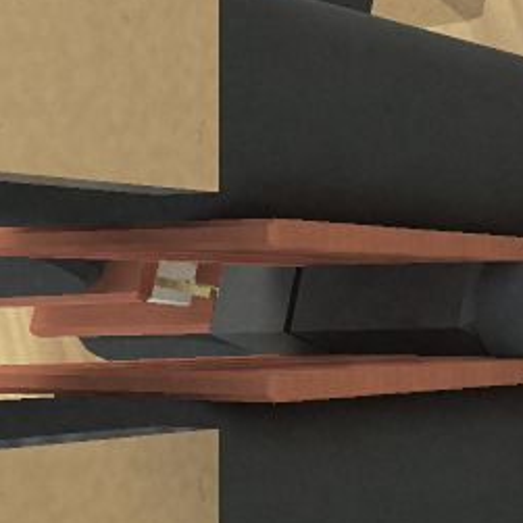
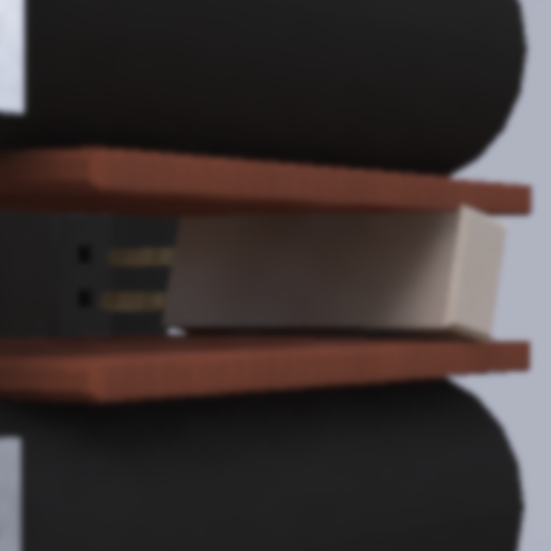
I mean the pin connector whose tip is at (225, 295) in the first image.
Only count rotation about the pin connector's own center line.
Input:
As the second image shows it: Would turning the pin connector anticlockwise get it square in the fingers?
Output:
yes
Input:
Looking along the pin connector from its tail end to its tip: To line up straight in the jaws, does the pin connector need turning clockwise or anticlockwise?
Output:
anticlockwise
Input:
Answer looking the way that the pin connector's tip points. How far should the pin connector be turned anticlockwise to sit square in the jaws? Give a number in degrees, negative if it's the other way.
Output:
13
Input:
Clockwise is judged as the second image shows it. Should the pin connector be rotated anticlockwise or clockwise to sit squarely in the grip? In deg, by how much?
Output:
anticlockwise, 13°
